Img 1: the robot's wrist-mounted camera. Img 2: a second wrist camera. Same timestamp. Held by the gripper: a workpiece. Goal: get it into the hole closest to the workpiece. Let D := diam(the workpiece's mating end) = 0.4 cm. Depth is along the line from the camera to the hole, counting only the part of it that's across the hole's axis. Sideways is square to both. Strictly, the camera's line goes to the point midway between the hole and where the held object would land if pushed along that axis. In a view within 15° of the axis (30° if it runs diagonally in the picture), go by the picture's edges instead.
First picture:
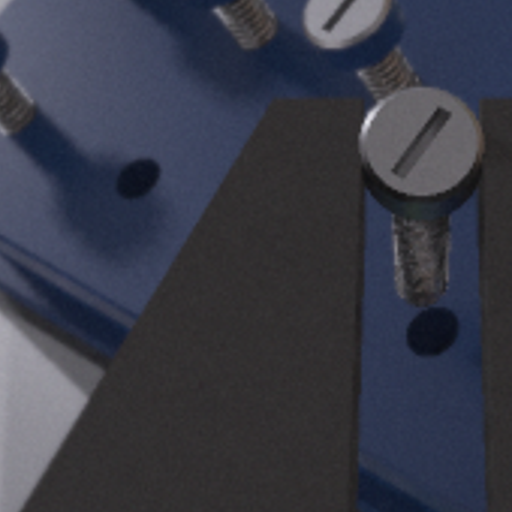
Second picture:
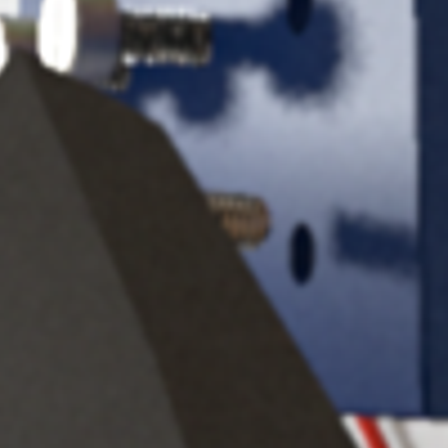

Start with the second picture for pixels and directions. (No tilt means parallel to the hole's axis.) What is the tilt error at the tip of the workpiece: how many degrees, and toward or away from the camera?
26° away from the camera
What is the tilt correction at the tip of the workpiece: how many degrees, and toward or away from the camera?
26° toward the camera
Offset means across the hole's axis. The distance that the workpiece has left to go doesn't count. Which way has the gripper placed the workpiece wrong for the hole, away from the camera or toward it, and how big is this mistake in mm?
Away from the camera, 1.3 mm.
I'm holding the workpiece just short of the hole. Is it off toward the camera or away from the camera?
It's off away from the camera.
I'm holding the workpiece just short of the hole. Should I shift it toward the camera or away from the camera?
I should shift it toward the camera.
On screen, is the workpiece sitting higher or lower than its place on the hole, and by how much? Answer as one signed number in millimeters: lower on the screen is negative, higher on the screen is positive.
+2.0 mm
